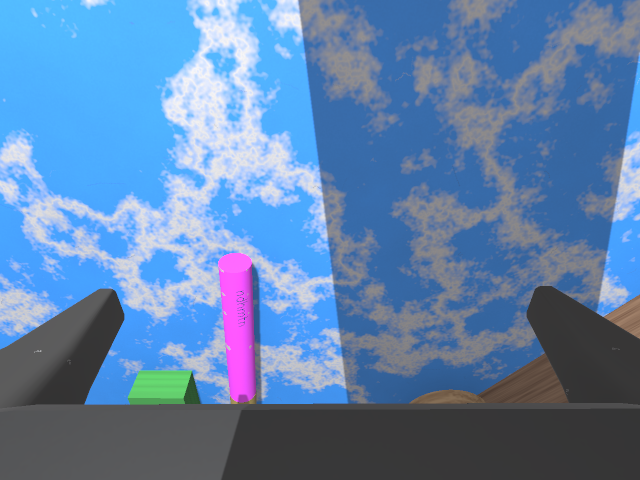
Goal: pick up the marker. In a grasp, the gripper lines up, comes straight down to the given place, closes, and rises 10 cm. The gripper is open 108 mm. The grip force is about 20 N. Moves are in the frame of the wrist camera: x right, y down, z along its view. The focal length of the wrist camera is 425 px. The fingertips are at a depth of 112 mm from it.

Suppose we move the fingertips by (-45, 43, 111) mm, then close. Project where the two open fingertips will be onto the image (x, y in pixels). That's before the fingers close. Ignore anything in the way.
(134, 353) and (340, 352)

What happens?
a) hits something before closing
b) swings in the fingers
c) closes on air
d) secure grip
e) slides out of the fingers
c

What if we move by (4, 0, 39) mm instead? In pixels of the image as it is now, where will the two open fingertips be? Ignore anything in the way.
(183, 286) and (487, 285)
